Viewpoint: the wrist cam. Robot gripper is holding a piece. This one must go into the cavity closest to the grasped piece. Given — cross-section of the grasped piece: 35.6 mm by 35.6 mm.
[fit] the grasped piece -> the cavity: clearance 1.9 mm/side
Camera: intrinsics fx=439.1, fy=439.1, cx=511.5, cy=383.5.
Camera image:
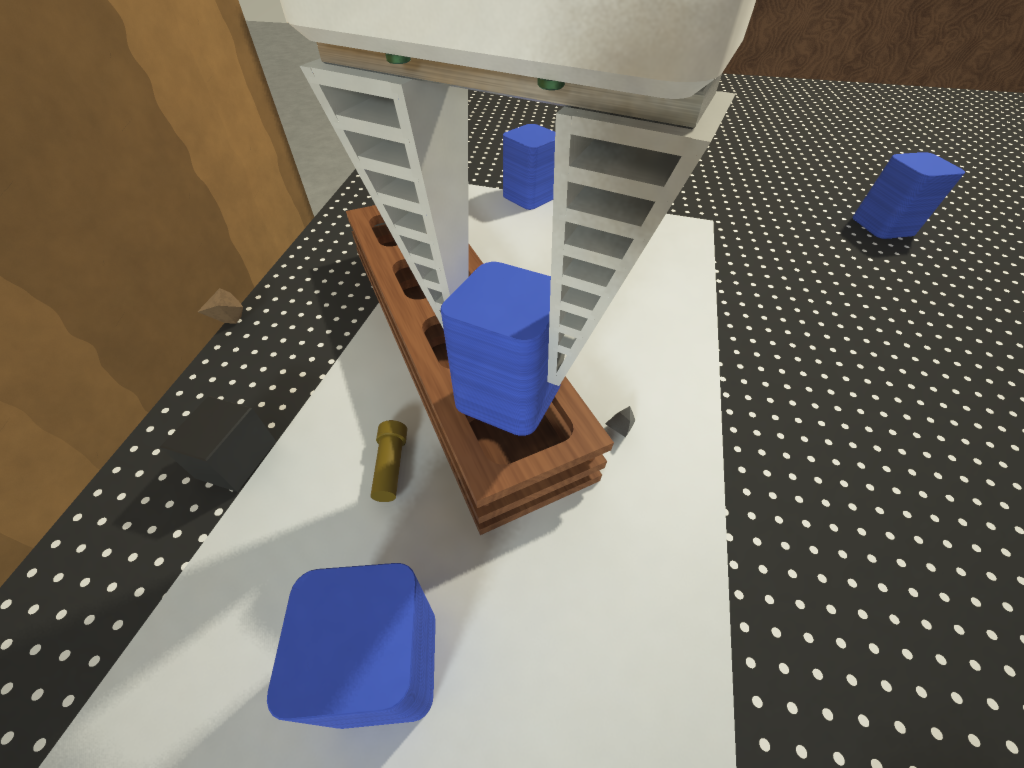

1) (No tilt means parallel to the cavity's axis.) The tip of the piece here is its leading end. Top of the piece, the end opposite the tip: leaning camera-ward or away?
Away
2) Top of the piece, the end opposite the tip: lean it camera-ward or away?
Camera-ward
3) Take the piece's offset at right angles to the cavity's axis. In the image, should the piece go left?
No
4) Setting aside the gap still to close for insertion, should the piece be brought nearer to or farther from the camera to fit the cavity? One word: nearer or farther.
nearer
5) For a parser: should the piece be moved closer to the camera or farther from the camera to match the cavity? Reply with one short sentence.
It should be moved closer to the camera.
